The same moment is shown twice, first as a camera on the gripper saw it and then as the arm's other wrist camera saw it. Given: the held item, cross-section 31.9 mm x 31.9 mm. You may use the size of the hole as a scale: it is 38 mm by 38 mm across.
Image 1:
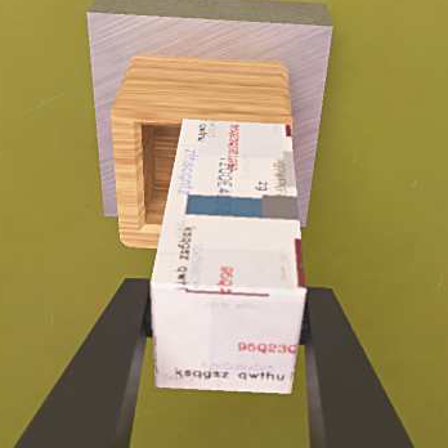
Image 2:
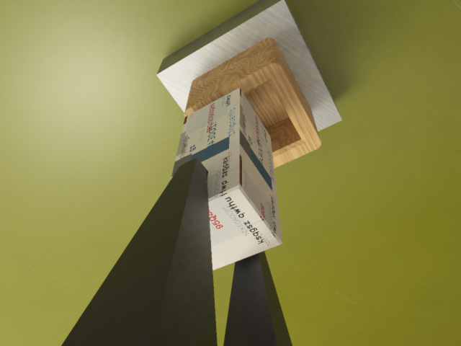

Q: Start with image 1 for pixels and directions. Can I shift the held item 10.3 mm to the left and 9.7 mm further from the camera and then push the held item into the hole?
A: Yes. It's already straight, so go ahead.
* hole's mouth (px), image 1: [200, 183]
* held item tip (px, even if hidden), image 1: [234, 167]
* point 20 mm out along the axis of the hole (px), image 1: [196, 218]
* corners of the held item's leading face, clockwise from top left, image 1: [186, 120], [287, 125], [278, 210], [186, 205]
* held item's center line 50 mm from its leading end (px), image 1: [229, 267]
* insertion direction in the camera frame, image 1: [0.02, -0.60, 0.80]
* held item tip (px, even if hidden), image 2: [228, 126]
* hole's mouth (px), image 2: [254, 129]
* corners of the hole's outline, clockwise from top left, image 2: [204, 118], [269, 83], [302, 140], [240, 169]
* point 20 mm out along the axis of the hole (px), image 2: [255, 150]
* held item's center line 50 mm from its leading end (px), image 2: [225, 187]
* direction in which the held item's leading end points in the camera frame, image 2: [0.02, -0.60, 0.80]
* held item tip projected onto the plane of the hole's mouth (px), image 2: [228, 122]
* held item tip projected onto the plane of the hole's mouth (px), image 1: [234, 160]
